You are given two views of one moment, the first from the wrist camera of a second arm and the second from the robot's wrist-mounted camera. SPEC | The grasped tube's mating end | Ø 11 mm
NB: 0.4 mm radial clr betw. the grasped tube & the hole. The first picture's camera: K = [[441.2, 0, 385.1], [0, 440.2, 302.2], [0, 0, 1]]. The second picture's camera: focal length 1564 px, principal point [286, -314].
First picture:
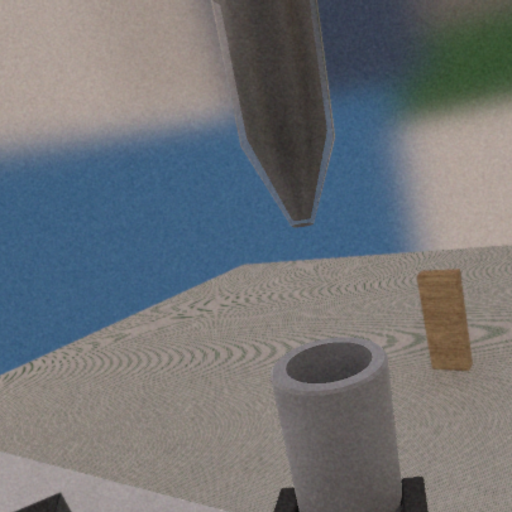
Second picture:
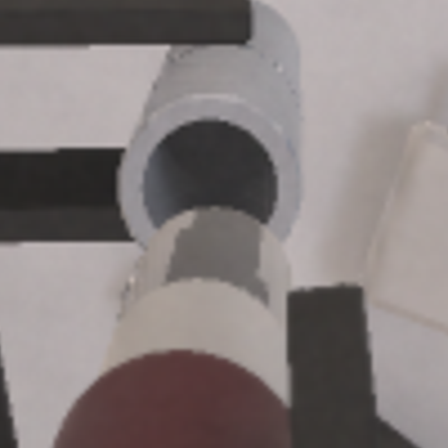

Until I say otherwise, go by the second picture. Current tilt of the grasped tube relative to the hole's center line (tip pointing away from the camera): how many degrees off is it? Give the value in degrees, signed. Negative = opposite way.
0
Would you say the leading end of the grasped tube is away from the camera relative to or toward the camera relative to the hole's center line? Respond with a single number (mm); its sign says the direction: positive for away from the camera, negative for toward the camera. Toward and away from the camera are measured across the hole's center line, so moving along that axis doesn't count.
-1.3
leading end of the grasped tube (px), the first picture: [302, 225]
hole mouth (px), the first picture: [329, 361]
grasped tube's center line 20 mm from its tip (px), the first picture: [272, 43]
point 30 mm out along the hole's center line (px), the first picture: [291, 123]
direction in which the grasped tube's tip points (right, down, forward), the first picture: [0.10, 0.93, 0.35]
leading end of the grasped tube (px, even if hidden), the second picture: [221, 243]
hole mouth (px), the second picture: [209, 187]
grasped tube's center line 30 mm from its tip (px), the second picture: [191, 413]
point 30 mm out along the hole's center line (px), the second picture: [184, 312]
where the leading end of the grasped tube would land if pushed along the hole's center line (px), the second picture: [231, 176]
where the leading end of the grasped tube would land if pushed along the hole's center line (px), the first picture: [324, 355]
